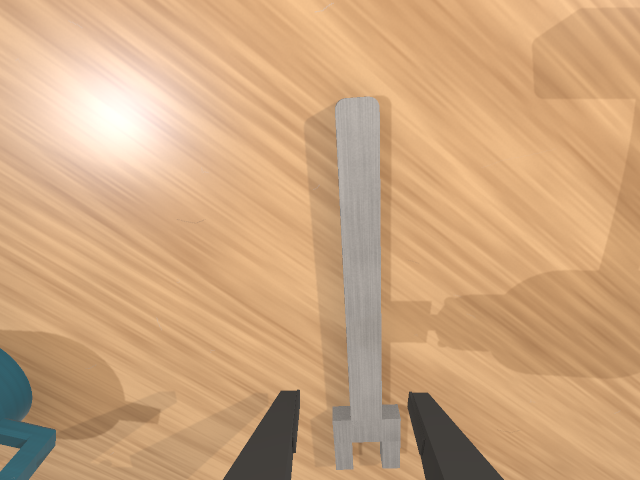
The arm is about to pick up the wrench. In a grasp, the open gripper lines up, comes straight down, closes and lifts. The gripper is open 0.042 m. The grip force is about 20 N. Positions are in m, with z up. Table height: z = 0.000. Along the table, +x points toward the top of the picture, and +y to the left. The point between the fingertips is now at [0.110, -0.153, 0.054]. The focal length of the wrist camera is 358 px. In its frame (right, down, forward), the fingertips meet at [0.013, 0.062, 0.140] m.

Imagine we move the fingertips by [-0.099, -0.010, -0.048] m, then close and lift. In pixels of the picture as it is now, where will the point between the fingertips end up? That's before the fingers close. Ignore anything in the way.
[359, 460]

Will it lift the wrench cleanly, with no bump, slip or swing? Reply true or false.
false

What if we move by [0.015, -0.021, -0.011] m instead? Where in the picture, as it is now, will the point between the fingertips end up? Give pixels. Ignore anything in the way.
[405, 349]
